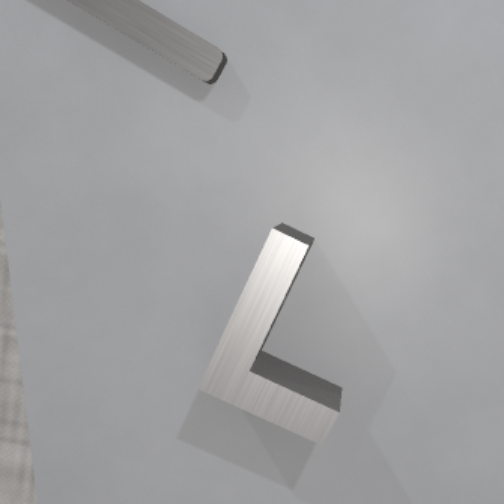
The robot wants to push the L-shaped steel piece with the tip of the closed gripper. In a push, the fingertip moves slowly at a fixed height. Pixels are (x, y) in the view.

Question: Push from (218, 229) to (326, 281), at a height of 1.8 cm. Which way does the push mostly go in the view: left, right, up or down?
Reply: right

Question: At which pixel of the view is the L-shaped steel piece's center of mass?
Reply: (270, 341)

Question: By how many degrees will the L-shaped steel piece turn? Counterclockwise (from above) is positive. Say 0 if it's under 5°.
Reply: -41
